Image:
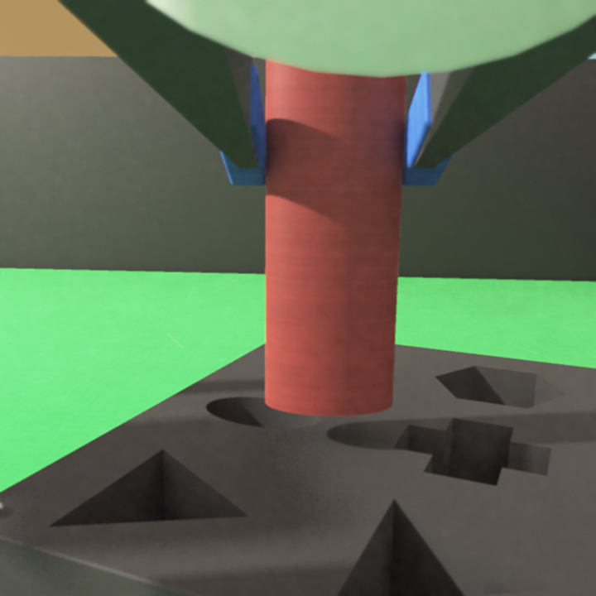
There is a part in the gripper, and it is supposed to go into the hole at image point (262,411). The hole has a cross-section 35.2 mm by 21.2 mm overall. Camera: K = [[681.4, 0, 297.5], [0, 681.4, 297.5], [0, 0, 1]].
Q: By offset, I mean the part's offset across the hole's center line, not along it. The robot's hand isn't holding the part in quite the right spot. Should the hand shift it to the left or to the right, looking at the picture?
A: It should shift it to the left.
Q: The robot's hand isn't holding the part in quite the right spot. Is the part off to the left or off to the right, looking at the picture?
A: It's off to the right.
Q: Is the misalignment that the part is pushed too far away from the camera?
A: No
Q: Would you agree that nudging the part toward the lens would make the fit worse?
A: Yes
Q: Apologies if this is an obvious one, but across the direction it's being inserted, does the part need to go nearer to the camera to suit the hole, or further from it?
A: further
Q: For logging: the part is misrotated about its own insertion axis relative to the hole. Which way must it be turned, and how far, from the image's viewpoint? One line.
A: clockwise 22 degrees
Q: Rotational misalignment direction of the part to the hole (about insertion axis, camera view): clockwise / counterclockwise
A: counterclockwise
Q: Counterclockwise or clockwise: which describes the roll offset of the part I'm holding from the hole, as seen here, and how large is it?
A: Counterclockwise, 22°.
